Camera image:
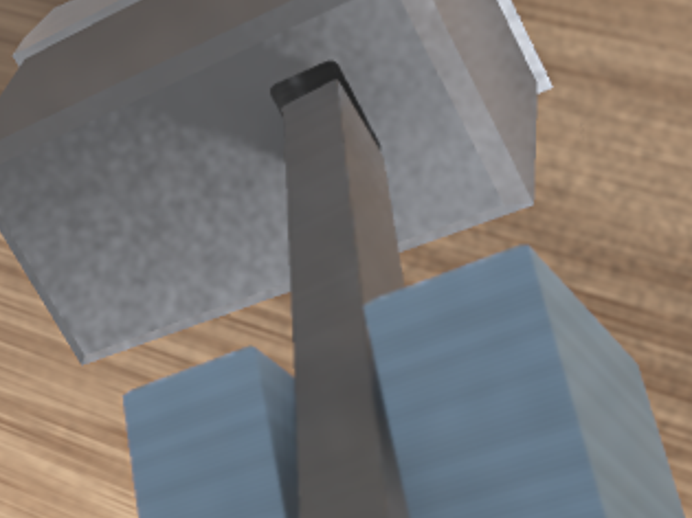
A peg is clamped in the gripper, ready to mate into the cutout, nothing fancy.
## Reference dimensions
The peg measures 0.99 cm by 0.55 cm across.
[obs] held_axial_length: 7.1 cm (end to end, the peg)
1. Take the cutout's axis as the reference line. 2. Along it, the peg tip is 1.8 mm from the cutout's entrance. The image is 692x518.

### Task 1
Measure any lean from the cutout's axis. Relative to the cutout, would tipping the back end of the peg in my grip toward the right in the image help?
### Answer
No
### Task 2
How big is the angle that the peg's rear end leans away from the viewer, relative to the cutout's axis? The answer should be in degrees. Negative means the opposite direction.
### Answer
-1
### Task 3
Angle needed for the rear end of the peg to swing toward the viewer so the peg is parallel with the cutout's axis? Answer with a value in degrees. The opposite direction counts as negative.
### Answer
-1
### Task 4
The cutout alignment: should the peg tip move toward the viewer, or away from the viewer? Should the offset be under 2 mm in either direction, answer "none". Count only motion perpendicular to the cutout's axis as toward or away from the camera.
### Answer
none
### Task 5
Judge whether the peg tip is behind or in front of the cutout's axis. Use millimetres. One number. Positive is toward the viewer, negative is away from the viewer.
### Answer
-0.4
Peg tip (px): (333, 133)
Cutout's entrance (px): (325, 120)
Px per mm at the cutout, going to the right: 10.8
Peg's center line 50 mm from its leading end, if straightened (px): (263, 403)
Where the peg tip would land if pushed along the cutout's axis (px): (335, 125)
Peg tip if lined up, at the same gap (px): (323, 127)
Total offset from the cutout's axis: 1.1 mm
